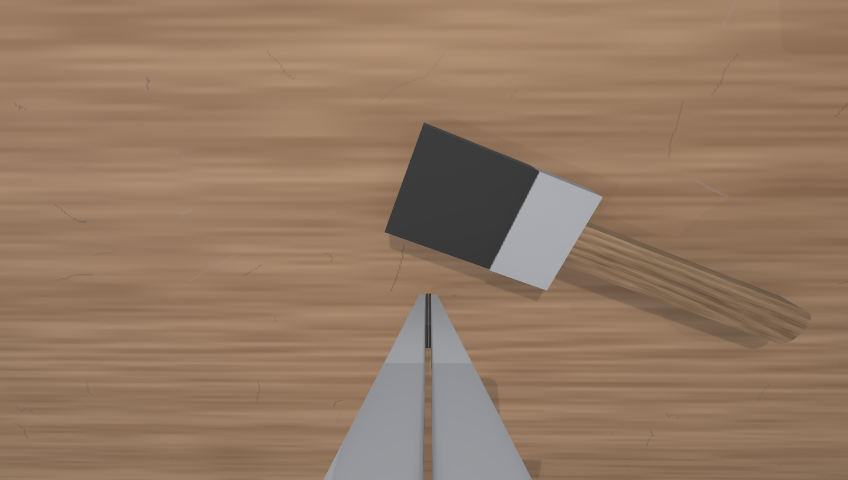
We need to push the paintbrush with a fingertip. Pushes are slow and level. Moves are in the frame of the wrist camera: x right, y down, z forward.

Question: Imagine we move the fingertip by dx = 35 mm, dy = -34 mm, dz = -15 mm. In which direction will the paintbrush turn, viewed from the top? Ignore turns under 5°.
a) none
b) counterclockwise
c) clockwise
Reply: c
